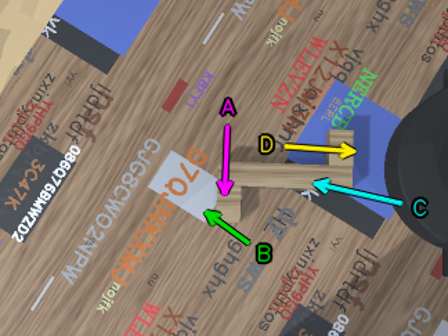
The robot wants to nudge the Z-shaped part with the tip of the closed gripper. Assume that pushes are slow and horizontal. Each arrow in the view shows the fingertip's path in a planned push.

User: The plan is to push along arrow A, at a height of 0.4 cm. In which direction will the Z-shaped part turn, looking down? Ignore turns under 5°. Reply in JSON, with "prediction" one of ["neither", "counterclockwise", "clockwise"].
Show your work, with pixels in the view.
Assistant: The push goes from (227, 126) to (224, 193).
In the view, it goes mostly down.
The center of mass is at (284, 176).
The push's line passes left of the center of mass.
Pushing down, left of the center of mass, turns it counterclockwise.
Answer: {"prediction": "counterclockwise"}
